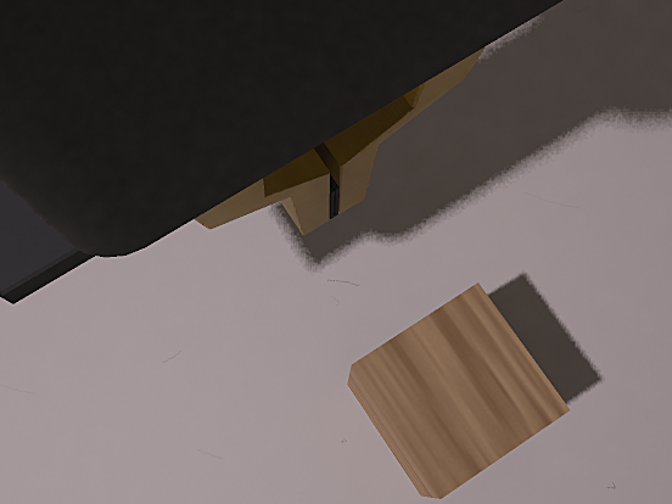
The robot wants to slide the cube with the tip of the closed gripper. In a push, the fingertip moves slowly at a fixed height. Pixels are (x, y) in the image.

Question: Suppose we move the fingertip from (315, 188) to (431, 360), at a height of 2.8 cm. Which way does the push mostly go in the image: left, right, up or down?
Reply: down

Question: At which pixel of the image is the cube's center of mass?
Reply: (447, 396)

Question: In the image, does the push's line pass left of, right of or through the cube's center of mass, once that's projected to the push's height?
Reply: Through it

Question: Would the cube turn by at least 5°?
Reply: No
